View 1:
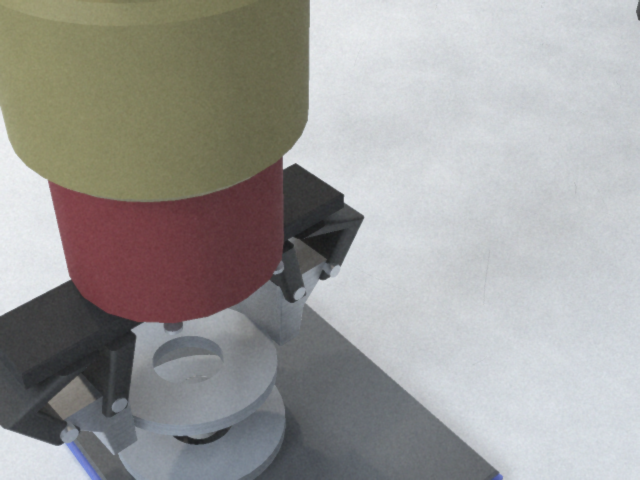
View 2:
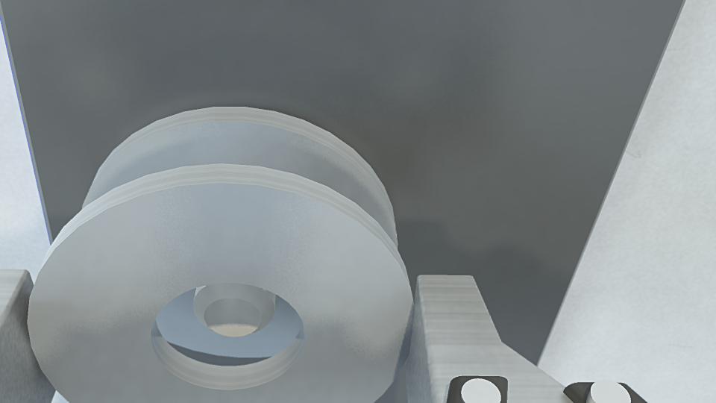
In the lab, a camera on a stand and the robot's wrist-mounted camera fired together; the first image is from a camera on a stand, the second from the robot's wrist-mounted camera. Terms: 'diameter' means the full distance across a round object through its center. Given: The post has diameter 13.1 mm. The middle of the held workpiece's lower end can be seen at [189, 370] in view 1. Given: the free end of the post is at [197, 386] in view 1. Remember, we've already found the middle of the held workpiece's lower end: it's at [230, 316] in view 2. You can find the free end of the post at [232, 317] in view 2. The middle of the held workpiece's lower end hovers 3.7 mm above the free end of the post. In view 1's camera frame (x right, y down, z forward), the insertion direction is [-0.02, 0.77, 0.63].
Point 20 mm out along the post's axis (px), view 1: [192, 342]
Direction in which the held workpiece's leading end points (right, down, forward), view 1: [-0.04, 0.82, 0.57]
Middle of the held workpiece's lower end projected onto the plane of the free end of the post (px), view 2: [233, 298]
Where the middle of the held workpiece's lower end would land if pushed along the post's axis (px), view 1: [189, 378]

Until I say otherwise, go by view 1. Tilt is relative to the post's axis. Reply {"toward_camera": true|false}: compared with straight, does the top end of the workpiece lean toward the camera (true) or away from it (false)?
{"toward_camera": false}

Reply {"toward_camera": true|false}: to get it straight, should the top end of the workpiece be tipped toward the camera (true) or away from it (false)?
{"toward_camera": true}

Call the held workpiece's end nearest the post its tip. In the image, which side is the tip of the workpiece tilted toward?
Left

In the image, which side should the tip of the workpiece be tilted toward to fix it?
Right

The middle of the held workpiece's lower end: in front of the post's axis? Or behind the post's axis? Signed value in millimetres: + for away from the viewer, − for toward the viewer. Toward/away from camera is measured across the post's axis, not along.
+3.8

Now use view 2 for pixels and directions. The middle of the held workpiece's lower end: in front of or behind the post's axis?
In front
